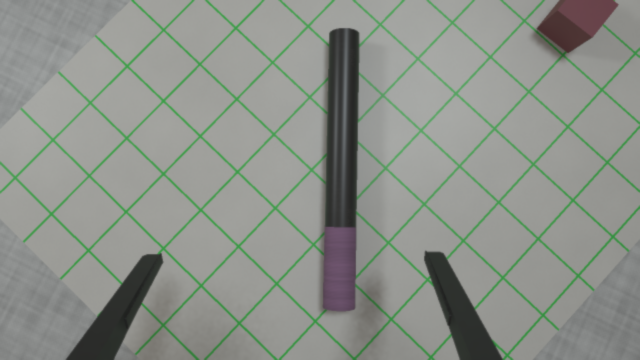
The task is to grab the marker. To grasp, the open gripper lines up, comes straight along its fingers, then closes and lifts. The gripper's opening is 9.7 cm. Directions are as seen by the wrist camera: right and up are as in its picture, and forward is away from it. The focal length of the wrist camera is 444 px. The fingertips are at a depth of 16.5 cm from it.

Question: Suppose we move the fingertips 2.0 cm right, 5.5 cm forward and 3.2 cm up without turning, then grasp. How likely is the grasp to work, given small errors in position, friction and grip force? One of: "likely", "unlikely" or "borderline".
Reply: borderline
